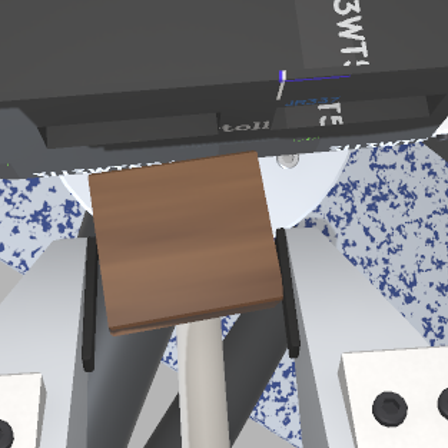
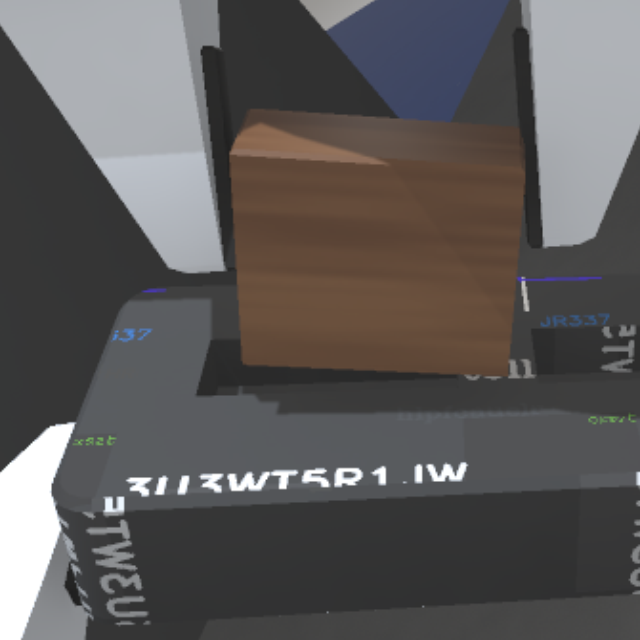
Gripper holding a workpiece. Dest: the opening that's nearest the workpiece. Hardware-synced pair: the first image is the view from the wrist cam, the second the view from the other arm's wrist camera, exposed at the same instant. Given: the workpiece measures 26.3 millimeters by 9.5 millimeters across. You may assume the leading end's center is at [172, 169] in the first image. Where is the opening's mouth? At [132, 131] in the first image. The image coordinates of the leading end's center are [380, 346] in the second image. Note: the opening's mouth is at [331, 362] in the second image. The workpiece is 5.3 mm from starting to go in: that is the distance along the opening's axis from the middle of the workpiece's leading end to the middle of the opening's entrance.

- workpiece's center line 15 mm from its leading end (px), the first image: [187, 261]
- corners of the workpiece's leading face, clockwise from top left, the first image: [90, 173], [253, 150], [247, 165], [93, 188]
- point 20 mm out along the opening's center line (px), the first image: [142, 258]
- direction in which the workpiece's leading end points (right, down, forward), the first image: [-0.19, -0.94, 0.28]
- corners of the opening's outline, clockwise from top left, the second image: [210, 339], [455, 331], [458, 386], [195, 396]
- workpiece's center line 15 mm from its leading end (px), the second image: [382, 220]
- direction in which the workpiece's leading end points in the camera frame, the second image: [-0.11, 0.83, 0.54]
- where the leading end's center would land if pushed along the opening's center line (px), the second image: [383, 387]
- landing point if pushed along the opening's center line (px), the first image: [169, 138]
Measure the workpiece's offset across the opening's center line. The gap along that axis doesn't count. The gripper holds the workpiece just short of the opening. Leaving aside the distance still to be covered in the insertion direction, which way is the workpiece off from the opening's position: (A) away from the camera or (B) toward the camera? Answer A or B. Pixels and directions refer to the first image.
A
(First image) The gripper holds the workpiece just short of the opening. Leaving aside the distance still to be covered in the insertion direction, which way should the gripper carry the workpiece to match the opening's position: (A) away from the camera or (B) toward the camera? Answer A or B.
B
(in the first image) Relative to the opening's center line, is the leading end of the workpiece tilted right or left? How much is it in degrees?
4° left
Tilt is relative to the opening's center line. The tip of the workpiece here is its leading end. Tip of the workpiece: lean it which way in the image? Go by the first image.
Right
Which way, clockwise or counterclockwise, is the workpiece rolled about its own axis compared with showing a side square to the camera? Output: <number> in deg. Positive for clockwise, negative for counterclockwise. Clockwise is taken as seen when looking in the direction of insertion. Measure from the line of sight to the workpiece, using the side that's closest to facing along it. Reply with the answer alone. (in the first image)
5
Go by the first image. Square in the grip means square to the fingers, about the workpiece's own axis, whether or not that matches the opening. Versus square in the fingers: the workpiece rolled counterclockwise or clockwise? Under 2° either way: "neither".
clockwise
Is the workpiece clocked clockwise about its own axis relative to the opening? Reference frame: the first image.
yes
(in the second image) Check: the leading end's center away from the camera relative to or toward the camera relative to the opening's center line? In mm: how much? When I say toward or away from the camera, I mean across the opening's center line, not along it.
5 mm toward
